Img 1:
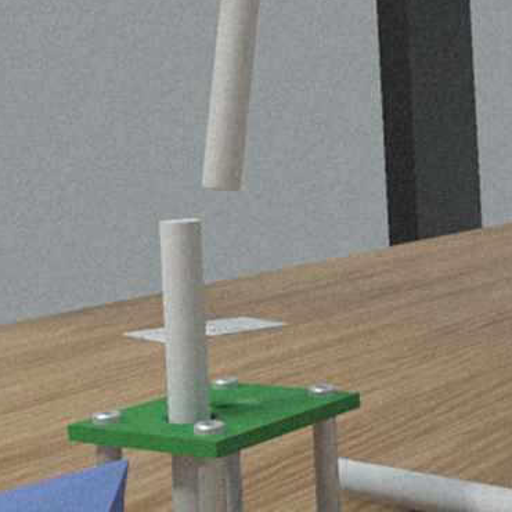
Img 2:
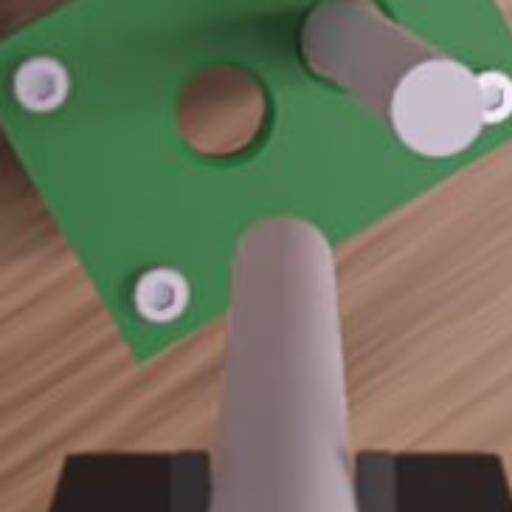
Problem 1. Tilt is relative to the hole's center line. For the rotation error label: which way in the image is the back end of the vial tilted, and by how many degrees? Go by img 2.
Left, 10°

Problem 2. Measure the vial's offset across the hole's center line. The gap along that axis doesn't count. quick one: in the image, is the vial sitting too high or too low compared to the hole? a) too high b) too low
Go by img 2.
b

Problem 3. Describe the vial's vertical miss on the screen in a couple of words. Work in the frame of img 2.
Too far down

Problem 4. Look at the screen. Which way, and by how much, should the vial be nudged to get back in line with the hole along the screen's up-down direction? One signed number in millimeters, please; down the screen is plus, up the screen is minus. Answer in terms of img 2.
-3.9 mm

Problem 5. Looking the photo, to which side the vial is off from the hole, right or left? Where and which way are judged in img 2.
Left
